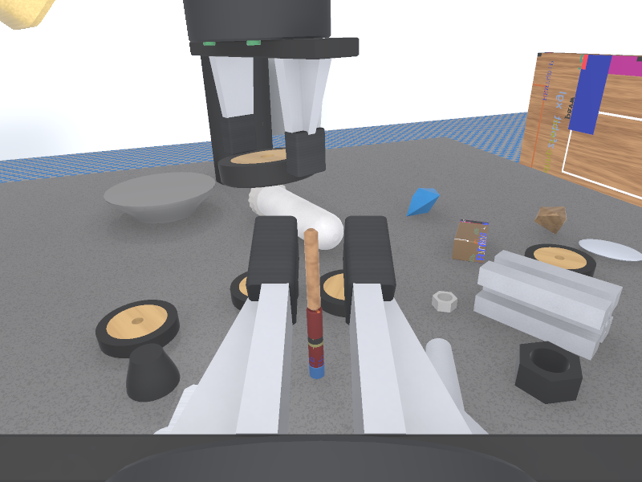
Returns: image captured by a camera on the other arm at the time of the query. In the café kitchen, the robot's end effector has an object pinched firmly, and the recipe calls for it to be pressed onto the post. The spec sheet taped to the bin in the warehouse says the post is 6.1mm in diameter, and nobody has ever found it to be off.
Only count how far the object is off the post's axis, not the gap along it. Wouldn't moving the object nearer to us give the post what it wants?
Yes

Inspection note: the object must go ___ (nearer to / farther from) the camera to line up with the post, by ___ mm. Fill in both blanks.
Nearer to, 25.0 mm

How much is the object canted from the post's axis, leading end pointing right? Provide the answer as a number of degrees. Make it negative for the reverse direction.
3.8

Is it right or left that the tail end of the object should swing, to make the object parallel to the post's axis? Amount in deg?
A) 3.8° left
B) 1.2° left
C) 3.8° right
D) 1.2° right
C

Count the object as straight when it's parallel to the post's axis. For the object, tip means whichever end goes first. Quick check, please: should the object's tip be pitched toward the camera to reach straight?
No

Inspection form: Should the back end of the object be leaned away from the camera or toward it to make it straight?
The back end should be leaned 5.1° toward the camera.
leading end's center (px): [270, 175]
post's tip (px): [310, 229]
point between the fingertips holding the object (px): [270, 160]
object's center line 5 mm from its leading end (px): [268, 165]
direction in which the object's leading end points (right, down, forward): [0.10, 0.93, 0.35]
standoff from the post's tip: 0.0168 m
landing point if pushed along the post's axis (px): [273, 210]
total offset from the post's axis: 0.0297 m
